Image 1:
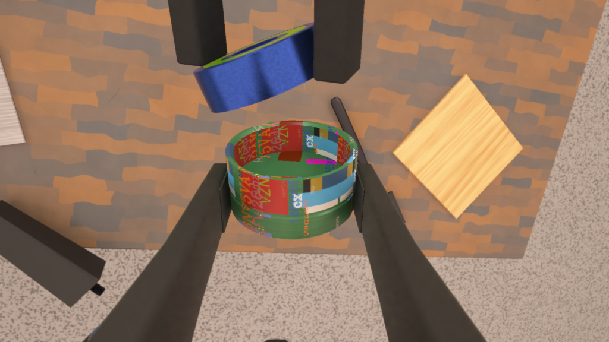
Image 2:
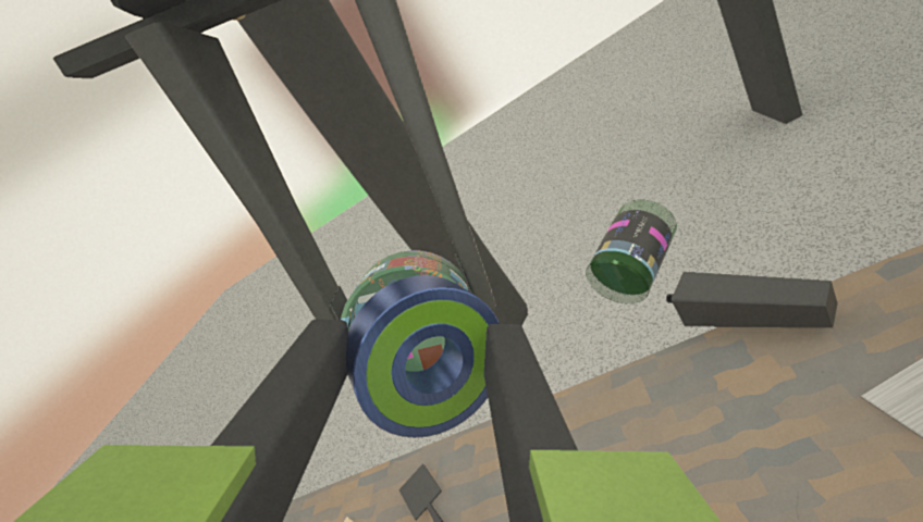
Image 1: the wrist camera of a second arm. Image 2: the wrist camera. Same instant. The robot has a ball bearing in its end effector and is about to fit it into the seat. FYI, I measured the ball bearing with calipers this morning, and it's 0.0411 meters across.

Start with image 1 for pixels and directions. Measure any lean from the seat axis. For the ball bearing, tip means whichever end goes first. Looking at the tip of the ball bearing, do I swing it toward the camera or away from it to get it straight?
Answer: Away
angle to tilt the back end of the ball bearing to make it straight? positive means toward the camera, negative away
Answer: +9°
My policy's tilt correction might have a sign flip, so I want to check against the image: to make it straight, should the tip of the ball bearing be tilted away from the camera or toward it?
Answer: The tip should be tilted away from the camera.
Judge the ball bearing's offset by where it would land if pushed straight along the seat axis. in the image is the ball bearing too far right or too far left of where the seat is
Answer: too far left
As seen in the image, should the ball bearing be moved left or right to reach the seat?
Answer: Right
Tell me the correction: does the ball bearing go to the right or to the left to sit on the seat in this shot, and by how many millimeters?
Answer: To the right, 7 millimeters
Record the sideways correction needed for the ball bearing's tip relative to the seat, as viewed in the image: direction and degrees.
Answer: Left, 20°
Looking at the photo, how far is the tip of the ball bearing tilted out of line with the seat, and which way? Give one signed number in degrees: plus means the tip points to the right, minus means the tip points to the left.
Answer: 20°
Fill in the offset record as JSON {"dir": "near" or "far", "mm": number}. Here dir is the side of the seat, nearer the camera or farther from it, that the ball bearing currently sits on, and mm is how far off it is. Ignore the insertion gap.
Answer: {"dir": "near", "mm": 4}
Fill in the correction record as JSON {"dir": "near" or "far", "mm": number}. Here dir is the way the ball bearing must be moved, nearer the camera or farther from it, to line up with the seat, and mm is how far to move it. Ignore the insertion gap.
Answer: {"dir": "far", "mm": 4}
